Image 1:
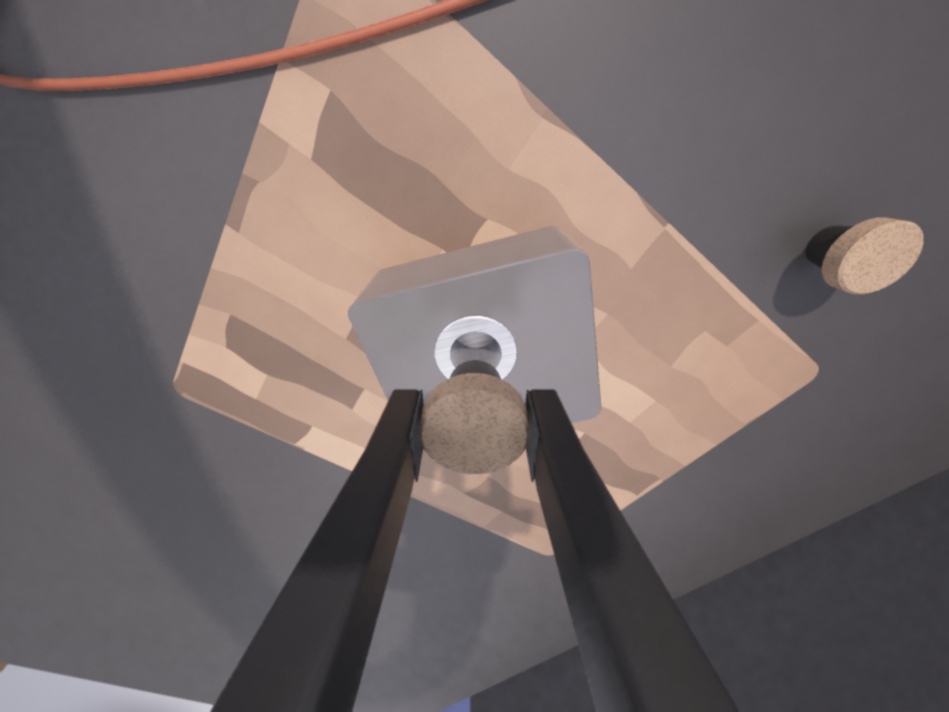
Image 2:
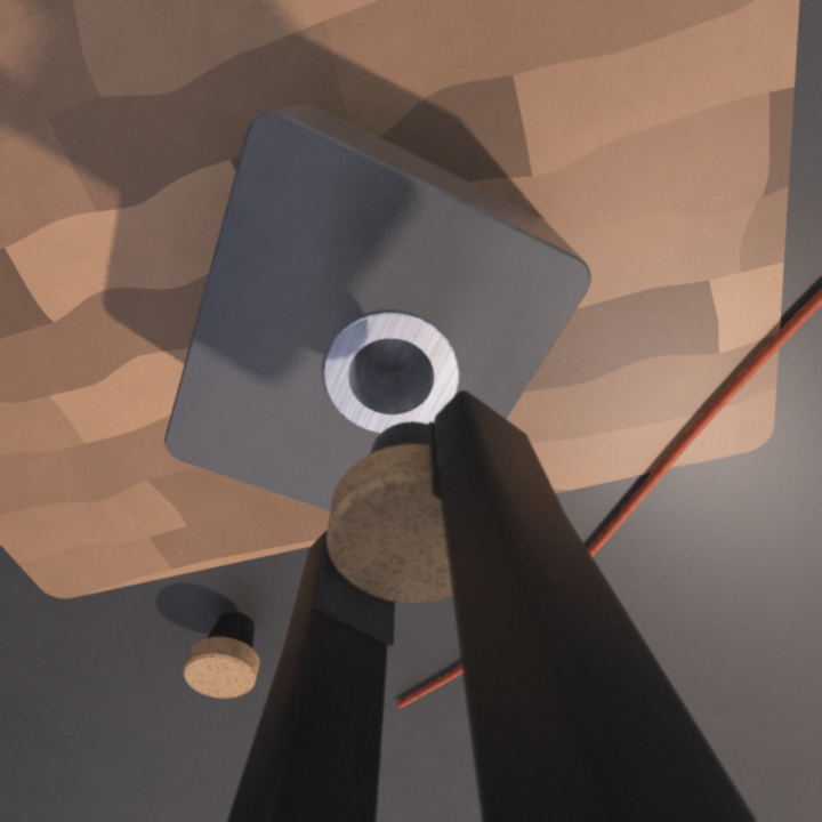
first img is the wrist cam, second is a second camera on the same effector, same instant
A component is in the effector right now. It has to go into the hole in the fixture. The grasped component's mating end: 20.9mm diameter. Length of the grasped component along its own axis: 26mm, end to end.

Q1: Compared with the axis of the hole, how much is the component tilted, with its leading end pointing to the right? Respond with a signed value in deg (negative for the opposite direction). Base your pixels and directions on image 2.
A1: -1

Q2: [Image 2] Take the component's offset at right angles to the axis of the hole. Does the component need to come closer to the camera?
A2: Yes.

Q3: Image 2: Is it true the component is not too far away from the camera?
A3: No

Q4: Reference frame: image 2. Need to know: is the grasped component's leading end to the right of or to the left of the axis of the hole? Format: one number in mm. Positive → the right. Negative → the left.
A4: 5.1

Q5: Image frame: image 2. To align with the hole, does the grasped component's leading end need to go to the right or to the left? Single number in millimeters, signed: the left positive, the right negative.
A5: 5.1
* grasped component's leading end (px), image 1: (475, 382)
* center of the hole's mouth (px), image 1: (475, 354)
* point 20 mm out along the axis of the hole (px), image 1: (475, 383)
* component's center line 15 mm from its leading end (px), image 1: (474, 412)
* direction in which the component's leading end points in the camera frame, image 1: [0.01, -0.50, 0.87]
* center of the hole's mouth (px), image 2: (391, 378)
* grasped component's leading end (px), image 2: (411, 456)
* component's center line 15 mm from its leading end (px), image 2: (413, 504)
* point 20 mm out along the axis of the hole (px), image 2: (388, 421)
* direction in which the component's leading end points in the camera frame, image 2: [-0.02, -0.51, 0.86]
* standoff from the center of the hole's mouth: 27.8 mm
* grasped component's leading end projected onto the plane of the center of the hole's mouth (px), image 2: (411, 391)
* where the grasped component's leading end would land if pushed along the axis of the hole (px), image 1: (475, 341)

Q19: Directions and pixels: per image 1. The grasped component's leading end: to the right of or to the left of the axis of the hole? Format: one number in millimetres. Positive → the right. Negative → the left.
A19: -0.2

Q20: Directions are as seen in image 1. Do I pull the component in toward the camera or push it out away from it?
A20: Push it out away from the camera, 6.1 mm.

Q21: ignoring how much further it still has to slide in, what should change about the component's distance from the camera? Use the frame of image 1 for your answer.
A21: make it farther
